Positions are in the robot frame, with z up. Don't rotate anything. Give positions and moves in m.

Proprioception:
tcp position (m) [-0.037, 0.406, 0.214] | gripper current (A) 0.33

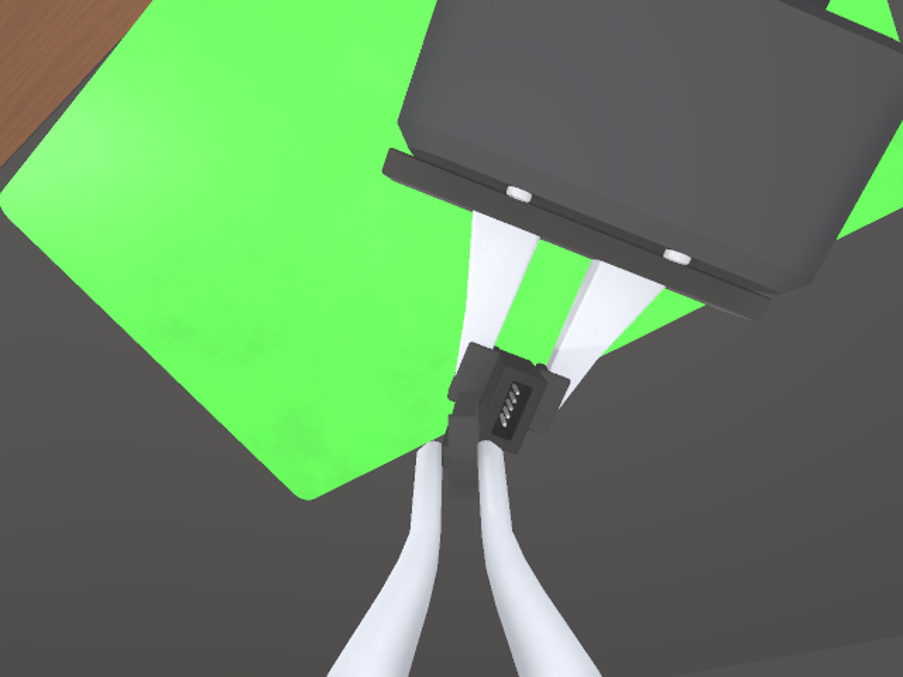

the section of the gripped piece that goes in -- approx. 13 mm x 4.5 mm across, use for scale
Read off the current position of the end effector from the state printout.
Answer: [-0.037, 0.406, 0.214]
